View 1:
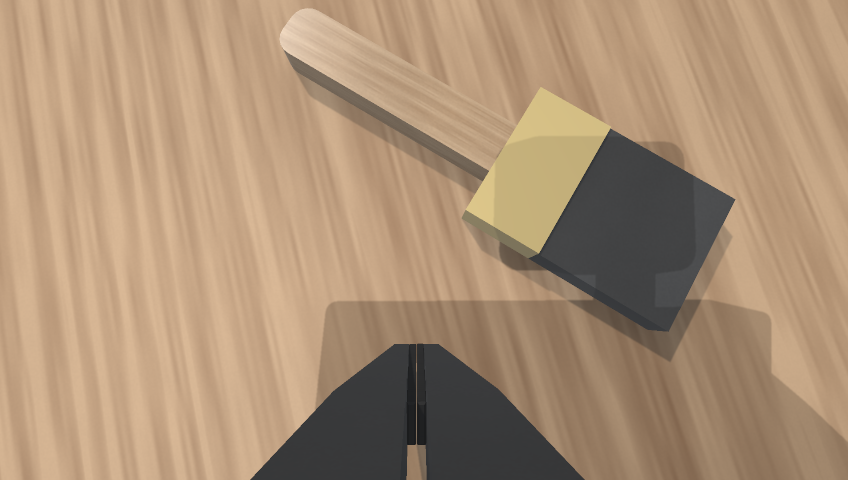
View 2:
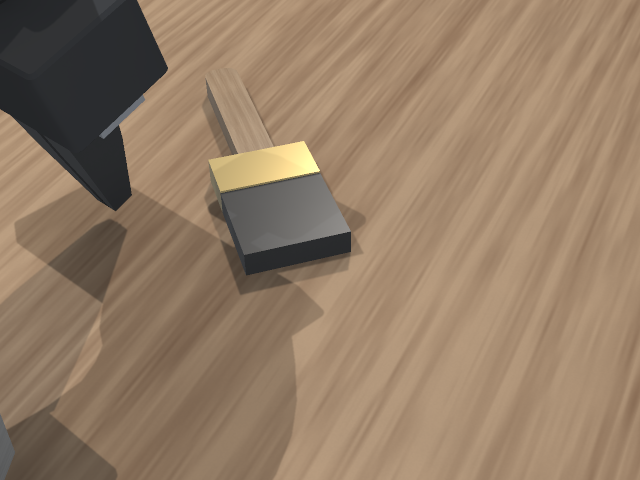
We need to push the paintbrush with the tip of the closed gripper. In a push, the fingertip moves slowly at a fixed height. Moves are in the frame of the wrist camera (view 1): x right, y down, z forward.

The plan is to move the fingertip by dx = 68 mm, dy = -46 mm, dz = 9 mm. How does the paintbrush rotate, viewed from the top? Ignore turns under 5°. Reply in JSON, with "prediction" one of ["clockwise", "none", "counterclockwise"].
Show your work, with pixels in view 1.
The push goes from (416, 359) to (630, 207).
In view 1, it goes mostly right.
The center of mass is at (520, 166).
The push's line passes below the center of mass.
Pushing right, below the center of mass, turns it counterclockwise.
Answer: {"prediction": "counterclockwise"}

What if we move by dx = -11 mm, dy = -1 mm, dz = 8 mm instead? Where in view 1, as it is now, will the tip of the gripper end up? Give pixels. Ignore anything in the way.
(381, 349)

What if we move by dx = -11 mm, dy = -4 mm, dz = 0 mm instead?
(379, 345)

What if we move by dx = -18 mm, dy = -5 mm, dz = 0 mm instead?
(357, 343)

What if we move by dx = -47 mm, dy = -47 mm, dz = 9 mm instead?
(271, 206)

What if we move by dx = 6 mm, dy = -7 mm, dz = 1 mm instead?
(435, 335)
